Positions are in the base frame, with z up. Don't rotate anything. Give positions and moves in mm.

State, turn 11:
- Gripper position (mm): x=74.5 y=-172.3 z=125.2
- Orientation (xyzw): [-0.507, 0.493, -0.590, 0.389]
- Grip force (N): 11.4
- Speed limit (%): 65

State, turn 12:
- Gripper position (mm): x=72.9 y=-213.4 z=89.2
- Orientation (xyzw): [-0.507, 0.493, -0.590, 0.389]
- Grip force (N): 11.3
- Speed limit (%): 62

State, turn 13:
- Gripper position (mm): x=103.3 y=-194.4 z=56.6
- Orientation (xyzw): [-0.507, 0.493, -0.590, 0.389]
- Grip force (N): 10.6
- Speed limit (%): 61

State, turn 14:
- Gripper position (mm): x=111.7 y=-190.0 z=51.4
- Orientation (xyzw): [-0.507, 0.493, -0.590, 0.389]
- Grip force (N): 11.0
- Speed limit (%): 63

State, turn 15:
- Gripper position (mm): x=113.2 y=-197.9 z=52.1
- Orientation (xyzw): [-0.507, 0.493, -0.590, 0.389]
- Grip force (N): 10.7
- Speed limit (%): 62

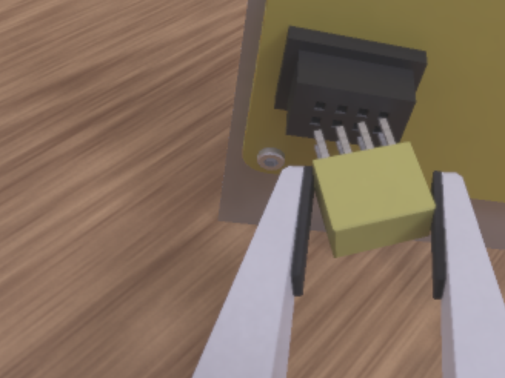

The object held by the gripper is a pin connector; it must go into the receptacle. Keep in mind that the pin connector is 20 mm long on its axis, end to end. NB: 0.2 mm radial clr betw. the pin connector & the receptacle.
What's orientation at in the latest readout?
[-0.507, 0.493, -0.590, 0.389]
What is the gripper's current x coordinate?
113.2 mm
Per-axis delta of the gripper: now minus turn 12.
x=40.3 y=15.5 z=-37.1
